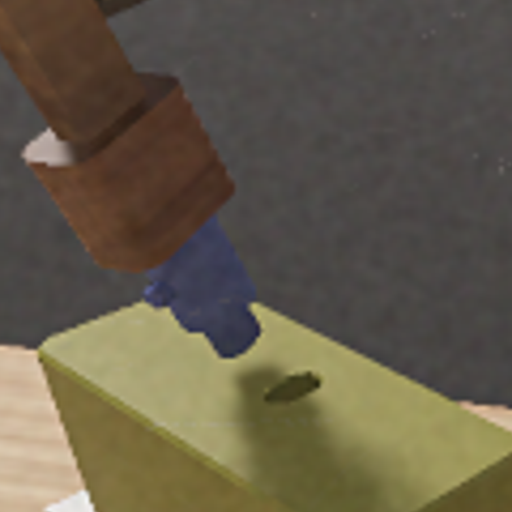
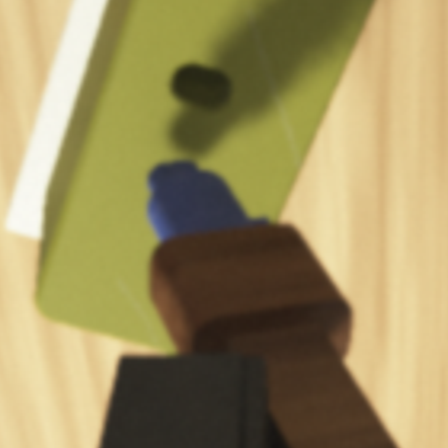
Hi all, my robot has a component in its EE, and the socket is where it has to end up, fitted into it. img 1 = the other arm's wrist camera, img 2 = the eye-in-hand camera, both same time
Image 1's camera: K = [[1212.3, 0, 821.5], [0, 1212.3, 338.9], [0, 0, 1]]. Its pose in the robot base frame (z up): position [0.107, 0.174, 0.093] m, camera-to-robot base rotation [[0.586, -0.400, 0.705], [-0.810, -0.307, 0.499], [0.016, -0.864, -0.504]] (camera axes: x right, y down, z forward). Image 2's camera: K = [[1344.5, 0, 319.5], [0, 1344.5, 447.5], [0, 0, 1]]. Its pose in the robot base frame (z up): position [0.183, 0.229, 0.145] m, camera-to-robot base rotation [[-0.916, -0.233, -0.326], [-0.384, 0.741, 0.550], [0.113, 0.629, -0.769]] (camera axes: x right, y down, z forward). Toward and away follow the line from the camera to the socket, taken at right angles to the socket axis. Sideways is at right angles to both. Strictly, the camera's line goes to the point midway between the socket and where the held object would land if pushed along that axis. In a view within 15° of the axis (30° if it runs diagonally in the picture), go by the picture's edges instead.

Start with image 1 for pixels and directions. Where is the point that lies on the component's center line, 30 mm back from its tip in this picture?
(90, 95)
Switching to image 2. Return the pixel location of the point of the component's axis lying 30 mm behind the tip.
(282, 362)
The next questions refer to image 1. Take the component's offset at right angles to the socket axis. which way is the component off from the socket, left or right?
left
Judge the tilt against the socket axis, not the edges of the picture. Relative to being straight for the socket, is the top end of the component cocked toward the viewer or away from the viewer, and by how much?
Toward the viewer, 9°
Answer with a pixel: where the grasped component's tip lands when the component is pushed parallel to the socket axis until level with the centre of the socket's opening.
(245, 361)
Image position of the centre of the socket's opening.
(292, 387)
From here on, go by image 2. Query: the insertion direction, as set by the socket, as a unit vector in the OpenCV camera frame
[-0.11, -0.63, 0.77]
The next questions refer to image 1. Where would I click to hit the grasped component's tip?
(240, 342)
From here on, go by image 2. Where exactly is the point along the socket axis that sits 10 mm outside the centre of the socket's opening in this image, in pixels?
(207, 135)
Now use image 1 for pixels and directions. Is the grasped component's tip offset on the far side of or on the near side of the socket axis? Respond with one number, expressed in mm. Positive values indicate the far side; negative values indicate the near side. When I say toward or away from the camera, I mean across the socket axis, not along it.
7.6
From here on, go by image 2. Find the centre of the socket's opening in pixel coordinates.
(202, 87)
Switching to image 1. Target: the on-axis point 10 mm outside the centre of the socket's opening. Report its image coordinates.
(271, 300)
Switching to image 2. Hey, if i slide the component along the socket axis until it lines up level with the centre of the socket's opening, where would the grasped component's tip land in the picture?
(172, 164)
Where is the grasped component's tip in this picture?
(173, 176)
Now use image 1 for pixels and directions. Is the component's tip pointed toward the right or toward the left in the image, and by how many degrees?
Toward the right, 12°
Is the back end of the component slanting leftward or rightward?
It slants leftward.
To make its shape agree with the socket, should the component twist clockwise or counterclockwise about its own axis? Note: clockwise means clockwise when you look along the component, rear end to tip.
Clockwise
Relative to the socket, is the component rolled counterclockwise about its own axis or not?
Yes
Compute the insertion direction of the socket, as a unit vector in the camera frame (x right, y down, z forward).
[-0.02, 0.86, 0.50]
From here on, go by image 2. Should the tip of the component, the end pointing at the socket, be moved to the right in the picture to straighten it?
Yes
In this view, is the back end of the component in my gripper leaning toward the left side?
No
